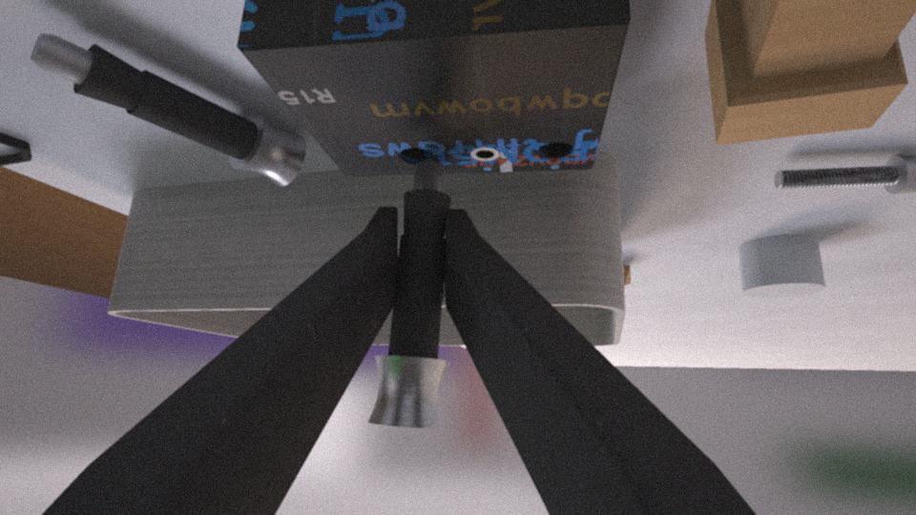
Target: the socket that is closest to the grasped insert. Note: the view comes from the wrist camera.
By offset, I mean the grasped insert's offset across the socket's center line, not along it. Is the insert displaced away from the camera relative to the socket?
Yes

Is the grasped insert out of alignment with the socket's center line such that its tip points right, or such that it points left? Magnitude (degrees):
2 deg right

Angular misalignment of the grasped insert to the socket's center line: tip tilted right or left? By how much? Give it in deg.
2 deg right

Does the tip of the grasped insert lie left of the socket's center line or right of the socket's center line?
Right

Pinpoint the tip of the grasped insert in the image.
(430, 165)

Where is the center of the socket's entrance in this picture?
(416, 156)

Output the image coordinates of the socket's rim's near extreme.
(417, 148)

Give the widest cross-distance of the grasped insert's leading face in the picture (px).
24

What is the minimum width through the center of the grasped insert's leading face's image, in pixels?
10

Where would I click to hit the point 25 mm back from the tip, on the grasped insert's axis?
(421, 262)

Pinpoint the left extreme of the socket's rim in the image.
(399, 155)

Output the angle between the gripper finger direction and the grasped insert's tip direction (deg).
51

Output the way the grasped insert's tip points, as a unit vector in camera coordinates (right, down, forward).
[0.07, -0.96, 0.26]

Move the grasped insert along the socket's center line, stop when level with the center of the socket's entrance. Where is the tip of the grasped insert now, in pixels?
(430, 161)
